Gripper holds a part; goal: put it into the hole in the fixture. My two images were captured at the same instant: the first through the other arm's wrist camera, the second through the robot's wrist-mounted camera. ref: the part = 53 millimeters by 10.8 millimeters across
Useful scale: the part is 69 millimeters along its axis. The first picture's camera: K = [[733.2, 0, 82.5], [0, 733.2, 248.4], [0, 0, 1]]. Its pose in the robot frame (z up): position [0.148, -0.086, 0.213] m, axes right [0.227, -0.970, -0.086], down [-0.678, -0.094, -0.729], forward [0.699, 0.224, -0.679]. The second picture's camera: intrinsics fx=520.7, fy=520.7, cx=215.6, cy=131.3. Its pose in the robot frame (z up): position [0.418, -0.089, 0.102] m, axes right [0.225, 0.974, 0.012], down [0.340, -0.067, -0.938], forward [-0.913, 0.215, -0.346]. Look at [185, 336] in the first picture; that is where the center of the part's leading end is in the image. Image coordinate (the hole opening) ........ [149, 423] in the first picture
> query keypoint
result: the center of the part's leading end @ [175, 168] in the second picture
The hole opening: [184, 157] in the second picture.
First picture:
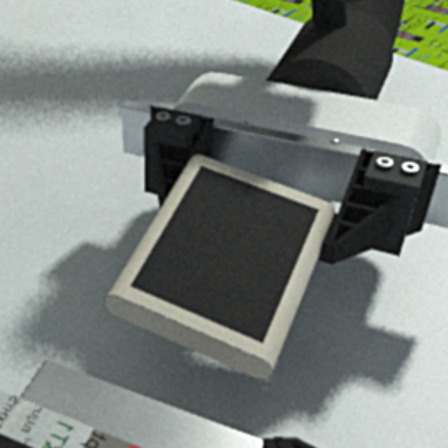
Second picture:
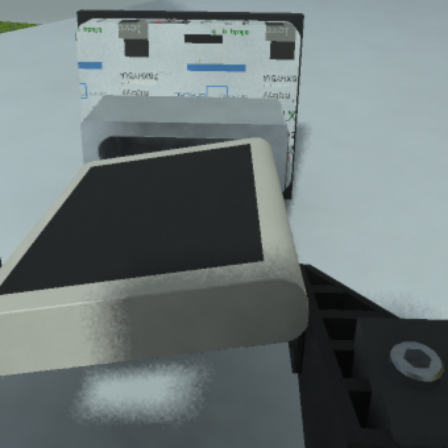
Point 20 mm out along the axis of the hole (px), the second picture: [178, 184]
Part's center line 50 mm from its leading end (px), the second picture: [146, 263]
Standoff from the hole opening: 26.8 mm
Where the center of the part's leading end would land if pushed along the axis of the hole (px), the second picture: [184, 133]
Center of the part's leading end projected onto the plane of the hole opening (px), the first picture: [148, 405]
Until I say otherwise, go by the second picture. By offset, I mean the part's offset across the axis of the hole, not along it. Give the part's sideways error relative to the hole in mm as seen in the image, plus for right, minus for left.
-1.8 mm
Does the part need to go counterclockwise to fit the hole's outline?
No
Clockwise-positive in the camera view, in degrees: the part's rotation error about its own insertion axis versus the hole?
-10°
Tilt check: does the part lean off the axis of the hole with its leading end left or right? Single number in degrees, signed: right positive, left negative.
1
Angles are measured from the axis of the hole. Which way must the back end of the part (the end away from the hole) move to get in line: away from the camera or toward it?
Away from the camera
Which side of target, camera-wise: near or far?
Near.
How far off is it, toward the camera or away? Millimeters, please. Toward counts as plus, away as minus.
+8.2 mm
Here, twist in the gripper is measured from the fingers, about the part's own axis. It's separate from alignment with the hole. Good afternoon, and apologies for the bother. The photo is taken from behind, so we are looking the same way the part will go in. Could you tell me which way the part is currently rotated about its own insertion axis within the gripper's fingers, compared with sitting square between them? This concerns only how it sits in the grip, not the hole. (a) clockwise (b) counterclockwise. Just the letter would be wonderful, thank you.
b
